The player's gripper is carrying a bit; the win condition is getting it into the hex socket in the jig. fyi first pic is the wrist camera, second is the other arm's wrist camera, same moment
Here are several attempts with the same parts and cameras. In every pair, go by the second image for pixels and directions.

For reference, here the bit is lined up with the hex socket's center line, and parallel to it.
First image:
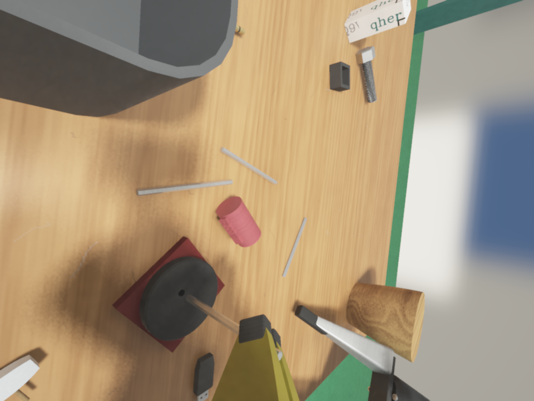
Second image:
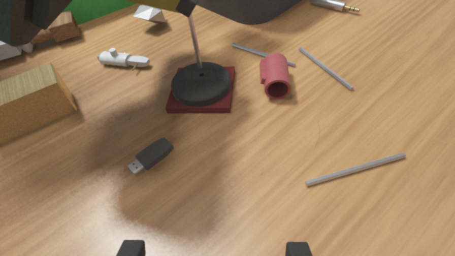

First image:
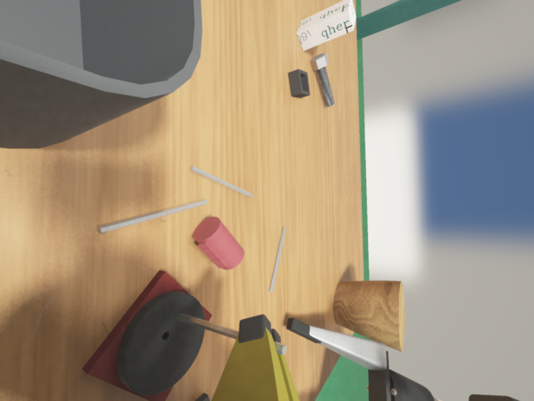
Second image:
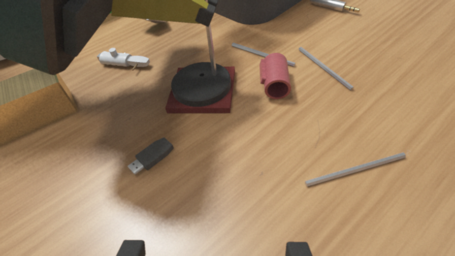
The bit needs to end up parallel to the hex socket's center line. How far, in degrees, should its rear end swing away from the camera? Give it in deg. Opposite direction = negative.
-1

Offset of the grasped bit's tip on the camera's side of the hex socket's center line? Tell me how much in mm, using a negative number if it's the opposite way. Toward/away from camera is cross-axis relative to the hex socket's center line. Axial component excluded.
+2.5
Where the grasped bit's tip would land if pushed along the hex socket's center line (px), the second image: [214, 74]
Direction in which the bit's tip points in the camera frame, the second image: [0.08, 0.67, 0.74]

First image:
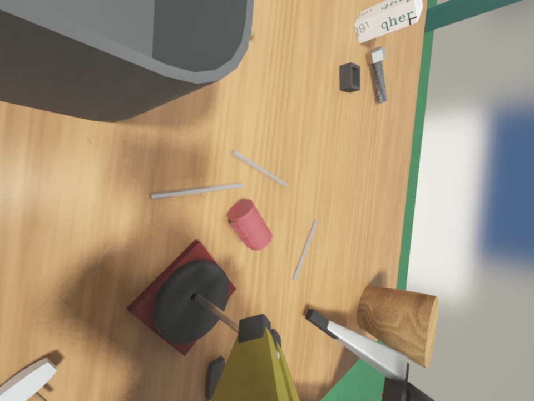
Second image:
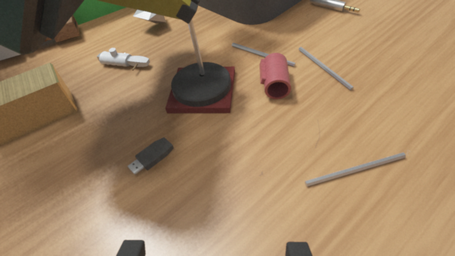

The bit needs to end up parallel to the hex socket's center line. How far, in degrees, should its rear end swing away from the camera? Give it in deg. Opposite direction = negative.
-4

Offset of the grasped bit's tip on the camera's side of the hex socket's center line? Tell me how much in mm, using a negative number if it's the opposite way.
+1.0
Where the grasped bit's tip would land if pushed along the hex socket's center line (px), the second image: [203, 75]
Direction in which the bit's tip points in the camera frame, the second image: [0.14, 0.70, 0.70]

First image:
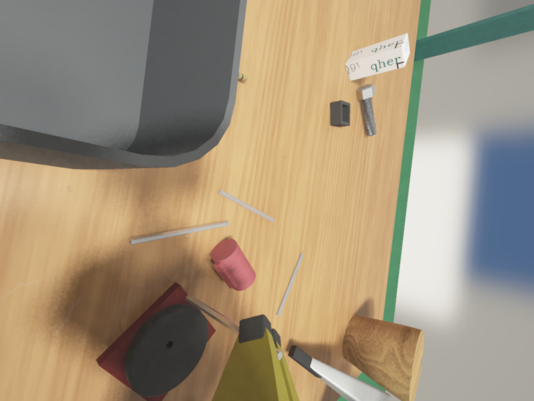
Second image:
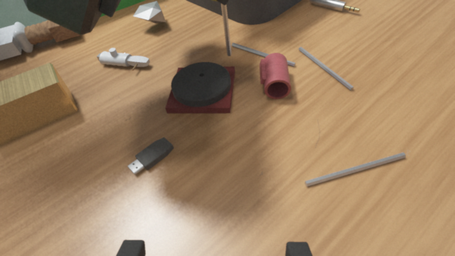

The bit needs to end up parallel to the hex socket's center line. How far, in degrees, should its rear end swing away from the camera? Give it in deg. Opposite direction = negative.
+1

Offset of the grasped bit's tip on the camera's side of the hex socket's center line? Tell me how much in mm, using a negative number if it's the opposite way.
-11.6
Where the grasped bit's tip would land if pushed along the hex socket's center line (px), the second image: [230, 60]
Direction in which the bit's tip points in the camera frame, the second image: [0.10, 0.64, 0.76]

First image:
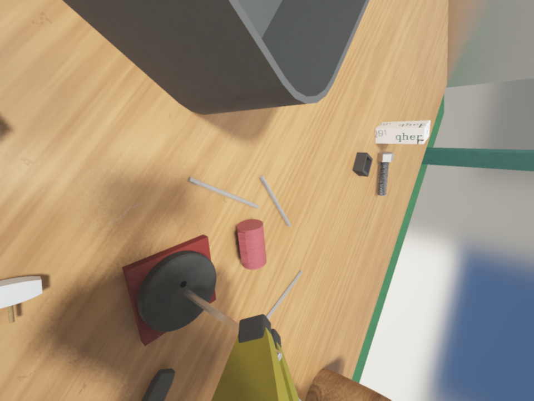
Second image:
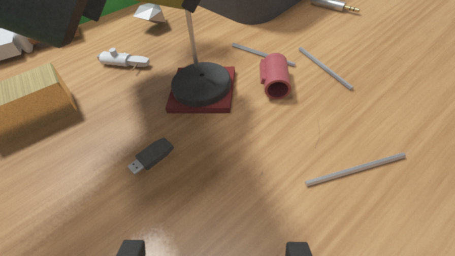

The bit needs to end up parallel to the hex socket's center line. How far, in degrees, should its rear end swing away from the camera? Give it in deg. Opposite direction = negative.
-1

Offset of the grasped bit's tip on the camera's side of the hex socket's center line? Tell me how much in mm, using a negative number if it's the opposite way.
-0.7
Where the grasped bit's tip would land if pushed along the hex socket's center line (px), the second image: [198, 74]
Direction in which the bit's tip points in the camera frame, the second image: [0.06, 0.67, 0.74]

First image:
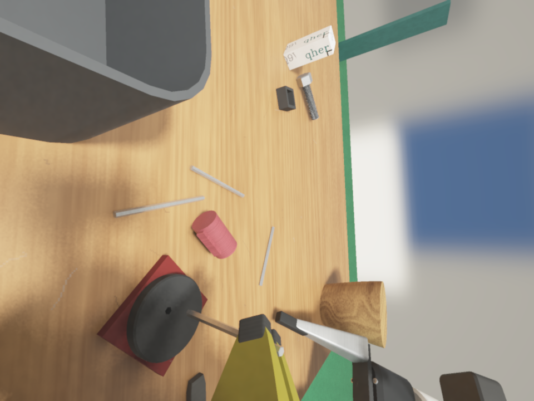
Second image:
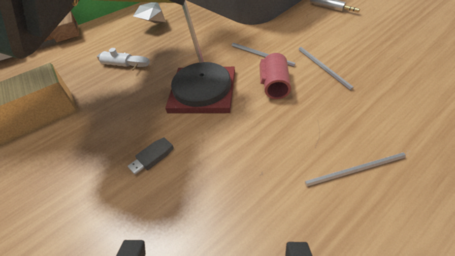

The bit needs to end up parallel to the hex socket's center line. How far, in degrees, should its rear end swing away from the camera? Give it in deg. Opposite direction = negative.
-8

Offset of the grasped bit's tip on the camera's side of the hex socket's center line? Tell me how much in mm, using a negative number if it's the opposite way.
+1.8
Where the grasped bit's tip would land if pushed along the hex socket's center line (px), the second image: [204, 76]
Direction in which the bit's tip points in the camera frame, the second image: [0.21, 0.73, 0.65]
